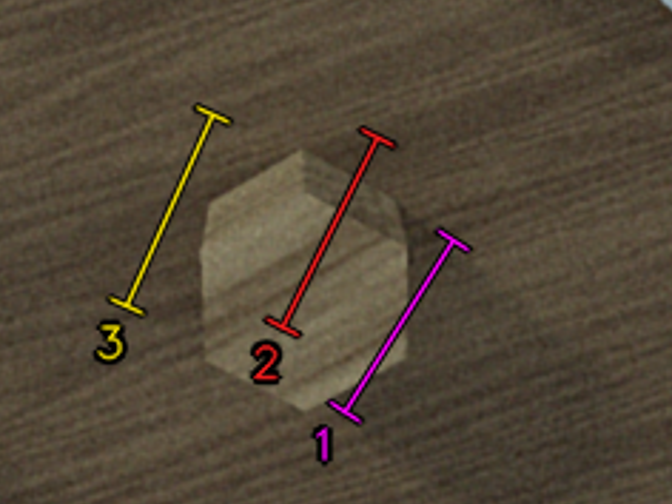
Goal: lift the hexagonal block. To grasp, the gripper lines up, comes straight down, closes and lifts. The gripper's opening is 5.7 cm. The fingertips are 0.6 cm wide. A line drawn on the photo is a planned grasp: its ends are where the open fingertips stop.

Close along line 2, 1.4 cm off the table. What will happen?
A finger hits the hexagonal block on the way in.
